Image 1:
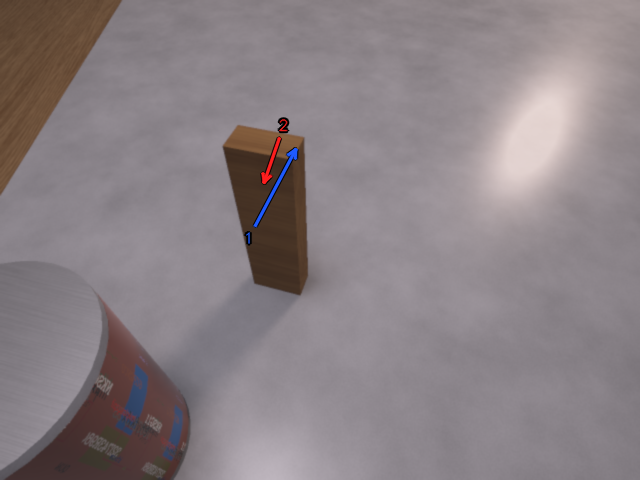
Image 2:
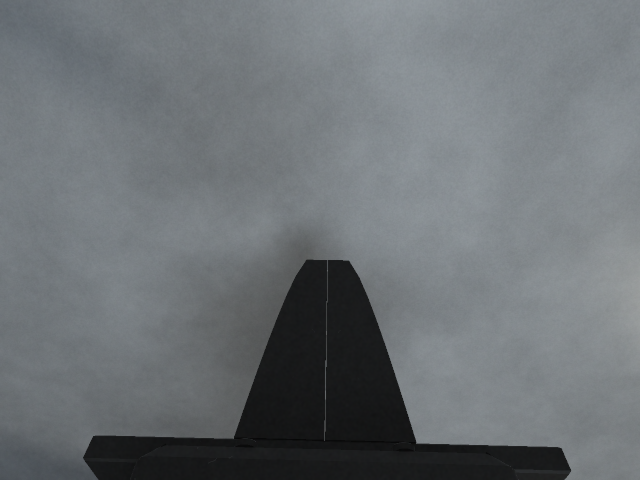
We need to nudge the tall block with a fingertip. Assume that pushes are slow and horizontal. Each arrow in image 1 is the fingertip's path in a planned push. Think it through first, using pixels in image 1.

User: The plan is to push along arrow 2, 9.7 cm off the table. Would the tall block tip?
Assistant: Center of mass: (274, 224)
Path: (279, 138) to (264, 182)
The push is 9.7 cm up, and the edge of the base is 0.9 cm past the center of mass.
Tipping takes table friction over about 0.1, and most tables have more.
Answer: Yes.
